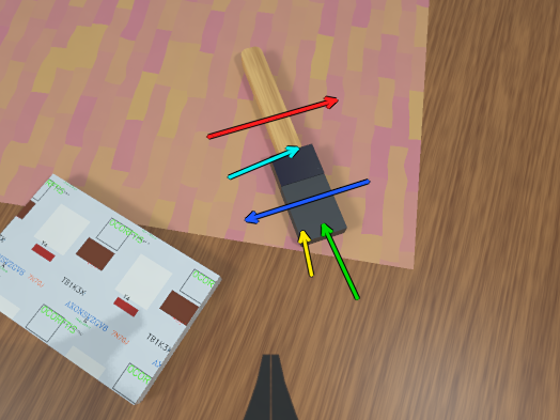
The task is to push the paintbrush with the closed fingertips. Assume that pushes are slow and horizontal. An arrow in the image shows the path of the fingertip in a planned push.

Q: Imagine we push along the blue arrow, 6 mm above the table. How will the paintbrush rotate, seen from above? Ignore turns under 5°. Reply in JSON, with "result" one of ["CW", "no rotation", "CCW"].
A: {"result": "CW"}

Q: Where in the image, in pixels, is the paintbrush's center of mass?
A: (289, 150)

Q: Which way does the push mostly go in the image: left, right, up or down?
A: left

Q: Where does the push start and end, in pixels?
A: From (367, 181) to (247, 219)
